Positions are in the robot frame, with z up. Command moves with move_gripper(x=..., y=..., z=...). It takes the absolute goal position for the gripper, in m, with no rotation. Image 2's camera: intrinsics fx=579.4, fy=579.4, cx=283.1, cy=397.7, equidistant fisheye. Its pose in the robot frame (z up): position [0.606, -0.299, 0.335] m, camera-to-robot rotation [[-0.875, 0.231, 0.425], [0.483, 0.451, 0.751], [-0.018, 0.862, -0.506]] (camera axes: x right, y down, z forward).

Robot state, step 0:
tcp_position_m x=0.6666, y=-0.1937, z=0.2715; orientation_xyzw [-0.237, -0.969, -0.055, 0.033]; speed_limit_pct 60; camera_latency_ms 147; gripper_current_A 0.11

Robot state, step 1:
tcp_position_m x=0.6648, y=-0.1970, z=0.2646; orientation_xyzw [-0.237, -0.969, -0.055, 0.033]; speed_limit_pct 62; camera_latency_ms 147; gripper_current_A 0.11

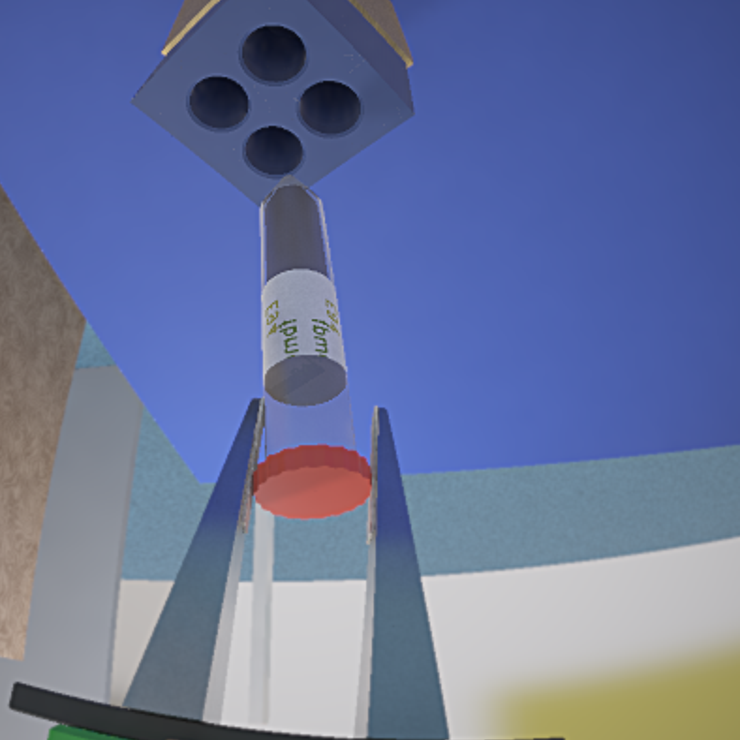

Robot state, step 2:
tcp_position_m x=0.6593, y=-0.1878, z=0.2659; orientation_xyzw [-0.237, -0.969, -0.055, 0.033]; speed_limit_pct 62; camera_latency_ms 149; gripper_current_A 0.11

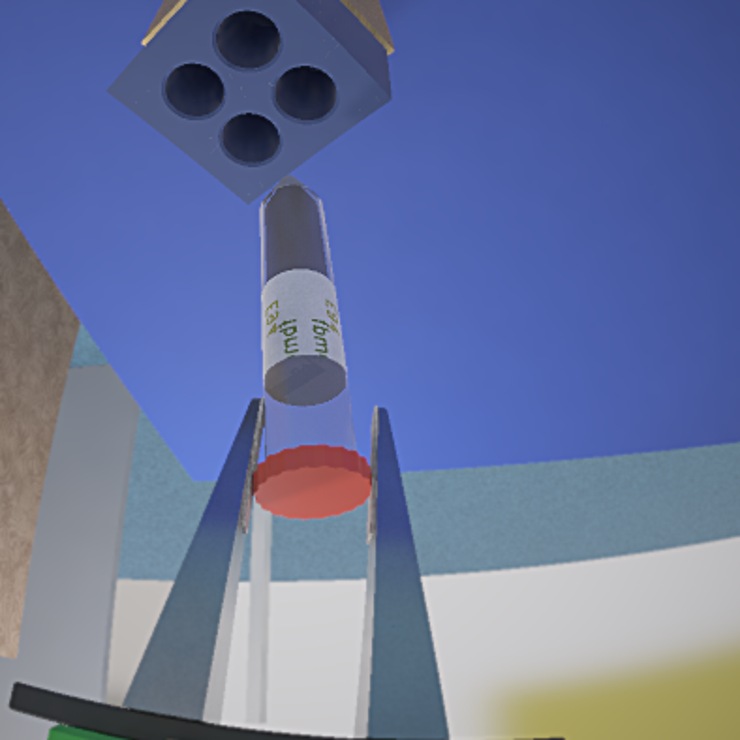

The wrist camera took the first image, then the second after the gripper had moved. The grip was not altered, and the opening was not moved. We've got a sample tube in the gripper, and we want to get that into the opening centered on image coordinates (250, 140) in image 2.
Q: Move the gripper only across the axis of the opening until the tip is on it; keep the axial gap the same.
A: move_gripper(x=0.6740, y=-0.1984, z=0.2640)
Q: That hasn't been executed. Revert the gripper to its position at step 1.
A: move_gripper(x=0.6648, y=-0.1970, z=0.2646)
